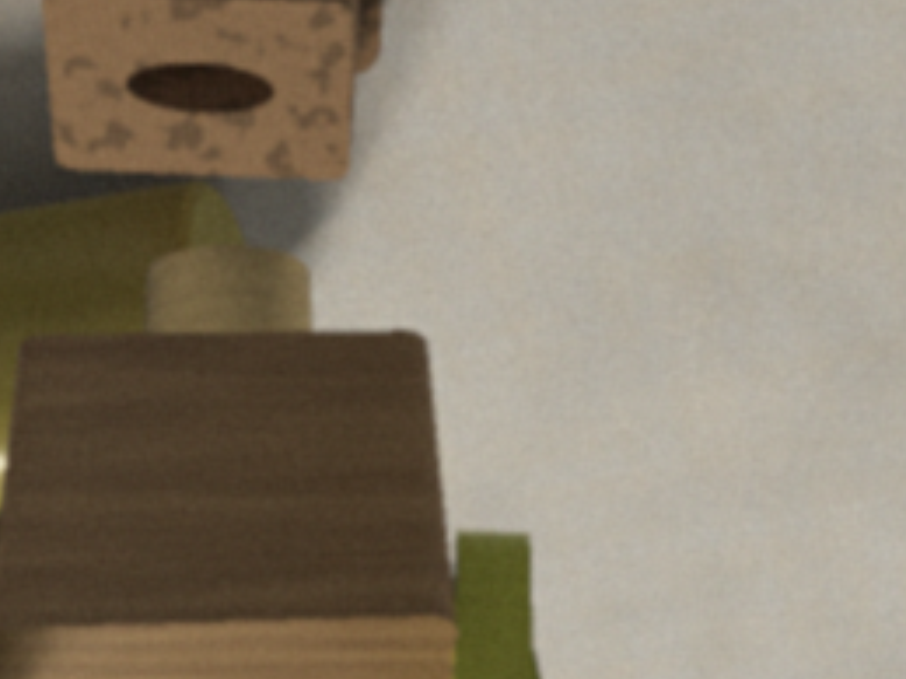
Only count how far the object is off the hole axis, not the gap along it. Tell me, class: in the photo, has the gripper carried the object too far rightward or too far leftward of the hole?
It has carried it too far rightward.
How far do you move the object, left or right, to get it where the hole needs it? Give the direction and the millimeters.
4 mm left
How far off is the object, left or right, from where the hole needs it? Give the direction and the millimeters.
4 mm right
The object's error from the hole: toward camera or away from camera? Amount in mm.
Toward camera, 1 mm.
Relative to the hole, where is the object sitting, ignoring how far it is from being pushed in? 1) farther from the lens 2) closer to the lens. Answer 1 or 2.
2
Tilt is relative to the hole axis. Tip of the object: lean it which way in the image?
Right
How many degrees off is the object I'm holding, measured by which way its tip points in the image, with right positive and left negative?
-5°
